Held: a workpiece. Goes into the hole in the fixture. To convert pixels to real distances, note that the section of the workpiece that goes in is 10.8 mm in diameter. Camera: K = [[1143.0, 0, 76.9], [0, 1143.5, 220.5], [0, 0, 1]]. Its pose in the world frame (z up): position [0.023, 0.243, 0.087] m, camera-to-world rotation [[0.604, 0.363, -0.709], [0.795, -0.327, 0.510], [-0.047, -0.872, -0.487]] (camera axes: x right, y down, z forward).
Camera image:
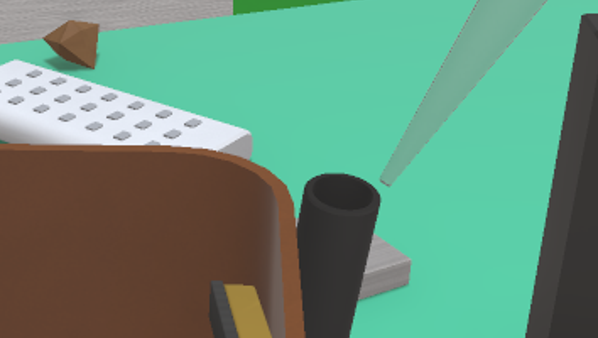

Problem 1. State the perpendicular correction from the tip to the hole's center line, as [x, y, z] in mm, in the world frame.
[-12.7, 6.8, 1.8]
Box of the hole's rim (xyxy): [312, 175, 373, 209]
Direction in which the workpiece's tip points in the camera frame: [-0.48, 0.81, 0.33]
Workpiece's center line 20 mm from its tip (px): (454, 81)

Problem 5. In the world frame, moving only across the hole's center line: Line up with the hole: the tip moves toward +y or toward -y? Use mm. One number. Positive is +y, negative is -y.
6.8
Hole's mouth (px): (342, 192)

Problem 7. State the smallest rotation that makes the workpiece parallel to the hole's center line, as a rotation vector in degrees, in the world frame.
[29, -6, -4]

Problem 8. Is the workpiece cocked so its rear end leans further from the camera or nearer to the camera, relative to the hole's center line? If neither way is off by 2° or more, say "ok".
Further
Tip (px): (384, 183)
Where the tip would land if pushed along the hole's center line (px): (371, 239)
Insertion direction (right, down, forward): [-0.04, 0.81, 0.58]
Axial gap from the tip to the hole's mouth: 11.8 mm

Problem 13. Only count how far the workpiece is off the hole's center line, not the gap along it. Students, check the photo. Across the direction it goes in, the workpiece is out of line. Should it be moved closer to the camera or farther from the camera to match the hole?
Farther

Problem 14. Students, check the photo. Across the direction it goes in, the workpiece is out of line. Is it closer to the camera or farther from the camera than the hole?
Closer

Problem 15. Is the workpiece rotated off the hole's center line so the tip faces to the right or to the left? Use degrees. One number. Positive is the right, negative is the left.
-21
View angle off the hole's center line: 57°
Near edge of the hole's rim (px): (338, 208)
